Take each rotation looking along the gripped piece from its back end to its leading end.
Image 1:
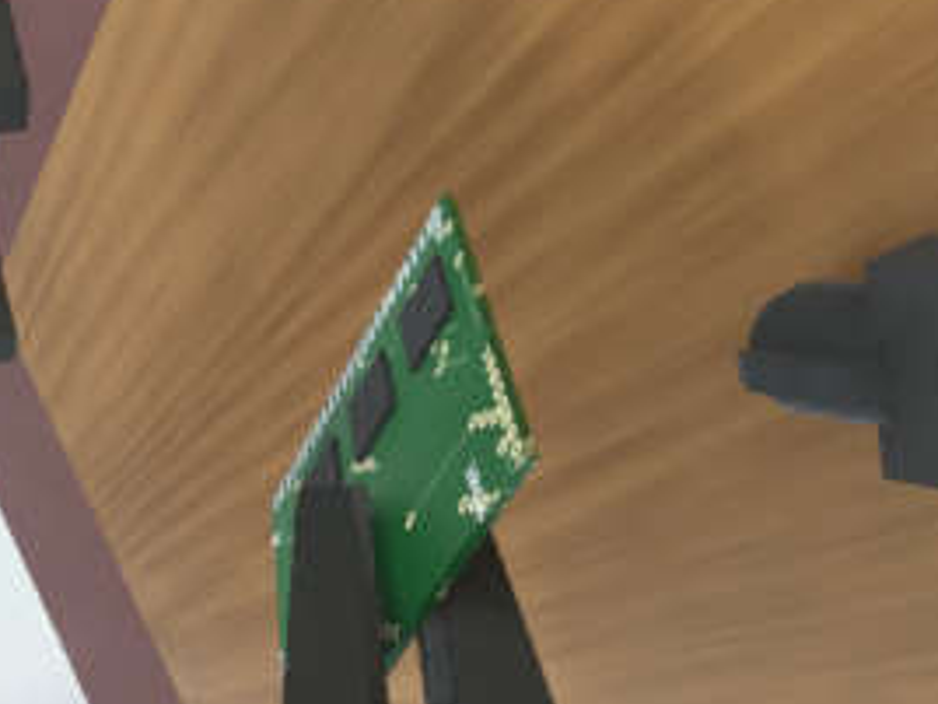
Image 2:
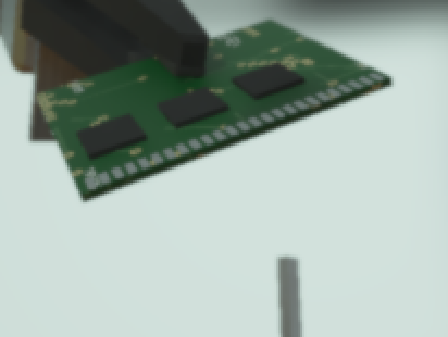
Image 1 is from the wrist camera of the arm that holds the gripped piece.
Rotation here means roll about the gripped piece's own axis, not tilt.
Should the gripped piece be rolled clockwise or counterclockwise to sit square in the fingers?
Counterclockwise
